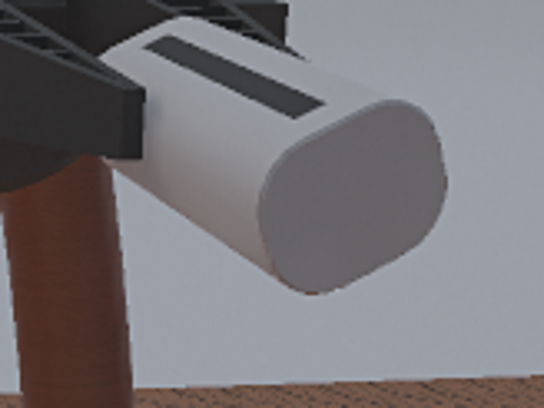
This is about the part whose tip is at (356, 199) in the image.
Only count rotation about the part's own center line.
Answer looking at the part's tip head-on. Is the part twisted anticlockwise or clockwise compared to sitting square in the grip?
Anticlockwise
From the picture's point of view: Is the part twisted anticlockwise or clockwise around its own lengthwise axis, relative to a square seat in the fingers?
Anticlockwise
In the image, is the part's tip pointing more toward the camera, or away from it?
Toward
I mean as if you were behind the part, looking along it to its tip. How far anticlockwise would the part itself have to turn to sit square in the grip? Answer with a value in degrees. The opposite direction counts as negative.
24
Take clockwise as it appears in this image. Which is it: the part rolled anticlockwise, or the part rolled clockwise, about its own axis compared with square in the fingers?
Anticlockwise
